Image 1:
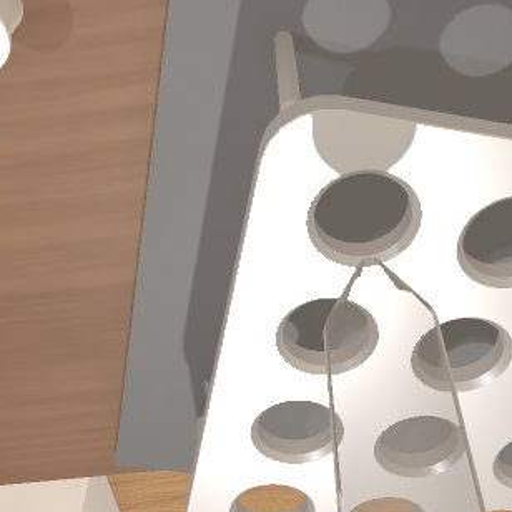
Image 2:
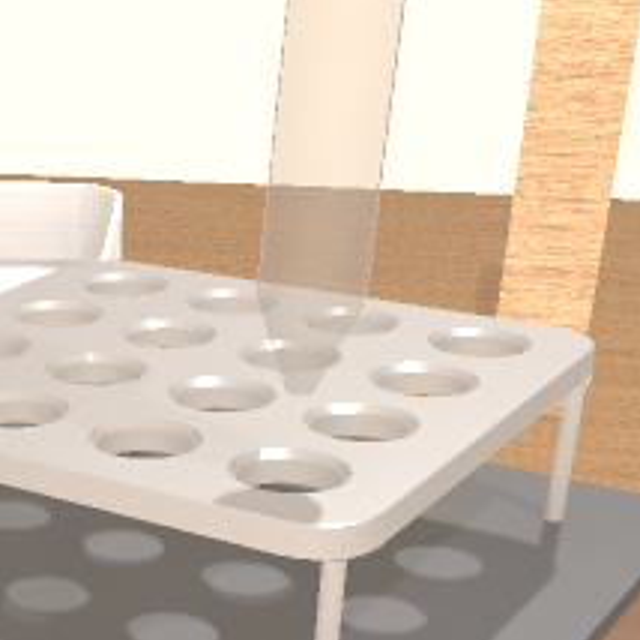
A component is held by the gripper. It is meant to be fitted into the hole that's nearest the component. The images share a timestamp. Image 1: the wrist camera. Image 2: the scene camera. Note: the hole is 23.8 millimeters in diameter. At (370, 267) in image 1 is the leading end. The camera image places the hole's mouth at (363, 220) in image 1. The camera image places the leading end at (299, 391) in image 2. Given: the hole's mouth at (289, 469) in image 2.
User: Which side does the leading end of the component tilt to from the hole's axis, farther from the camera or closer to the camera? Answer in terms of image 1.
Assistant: Closer
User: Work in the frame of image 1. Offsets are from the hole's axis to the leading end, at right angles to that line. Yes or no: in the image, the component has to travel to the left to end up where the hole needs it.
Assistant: No
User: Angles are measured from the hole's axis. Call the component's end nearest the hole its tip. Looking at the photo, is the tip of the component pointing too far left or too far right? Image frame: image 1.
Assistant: It's pointing too far right.
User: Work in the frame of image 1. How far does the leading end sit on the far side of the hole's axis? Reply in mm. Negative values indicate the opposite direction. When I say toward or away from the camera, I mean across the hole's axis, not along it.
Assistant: 0.4
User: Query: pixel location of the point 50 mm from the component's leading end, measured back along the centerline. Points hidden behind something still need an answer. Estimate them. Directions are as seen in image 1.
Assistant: (399, 447)
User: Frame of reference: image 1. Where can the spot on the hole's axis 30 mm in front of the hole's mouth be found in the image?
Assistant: (380, 297)
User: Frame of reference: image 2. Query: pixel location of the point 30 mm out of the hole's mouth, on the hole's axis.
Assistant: (300, 340)
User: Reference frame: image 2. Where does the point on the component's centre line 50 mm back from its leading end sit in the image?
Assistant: (327, 157)
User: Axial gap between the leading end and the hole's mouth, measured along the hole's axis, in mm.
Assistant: 18.4 mm
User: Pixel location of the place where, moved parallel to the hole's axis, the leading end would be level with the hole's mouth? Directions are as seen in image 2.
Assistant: (293, 469)
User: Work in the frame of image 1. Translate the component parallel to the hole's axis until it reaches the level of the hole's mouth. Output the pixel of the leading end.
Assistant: (360, 222)
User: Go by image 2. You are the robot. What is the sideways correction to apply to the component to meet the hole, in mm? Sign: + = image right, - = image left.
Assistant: -0.9 mm
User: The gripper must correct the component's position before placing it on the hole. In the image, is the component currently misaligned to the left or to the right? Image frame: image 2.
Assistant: To the right
